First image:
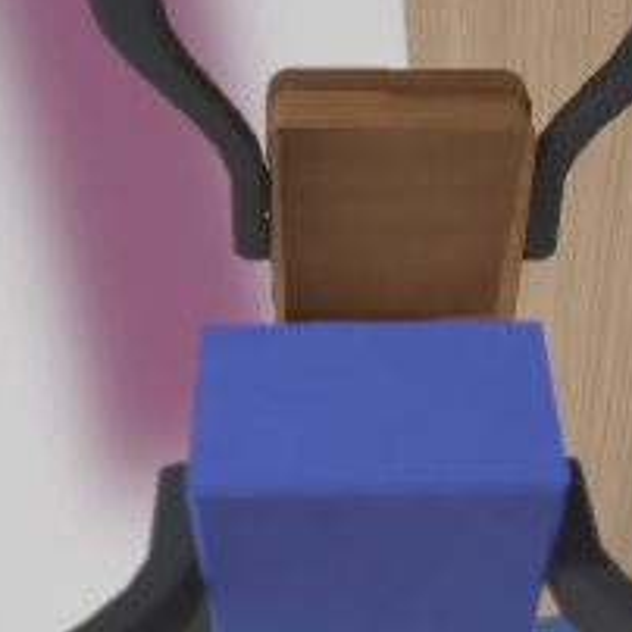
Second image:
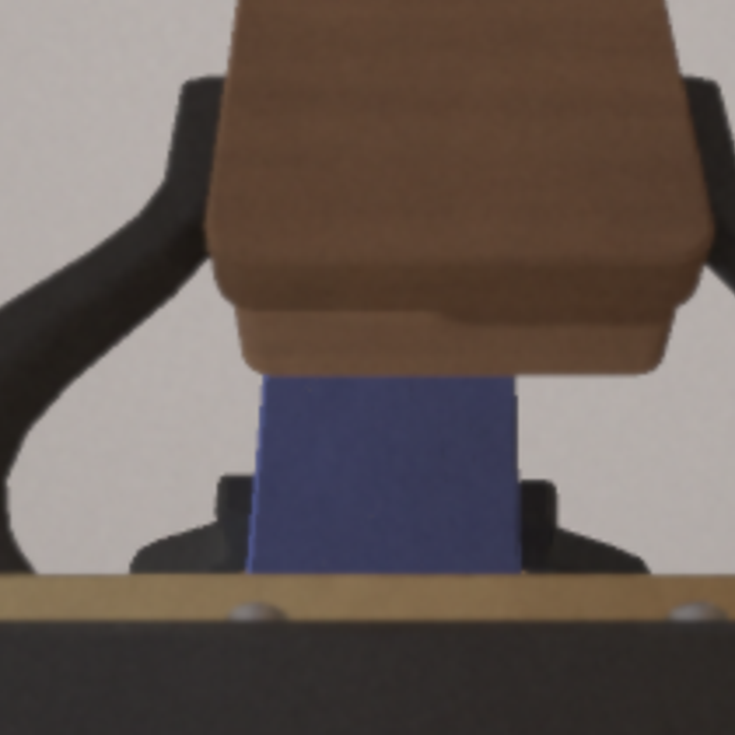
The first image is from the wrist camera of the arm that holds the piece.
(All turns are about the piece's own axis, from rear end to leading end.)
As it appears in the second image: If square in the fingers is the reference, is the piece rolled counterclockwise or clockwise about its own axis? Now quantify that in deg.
0°

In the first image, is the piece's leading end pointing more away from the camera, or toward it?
Away

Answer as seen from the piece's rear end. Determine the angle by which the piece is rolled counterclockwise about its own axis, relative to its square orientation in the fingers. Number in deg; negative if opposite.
0
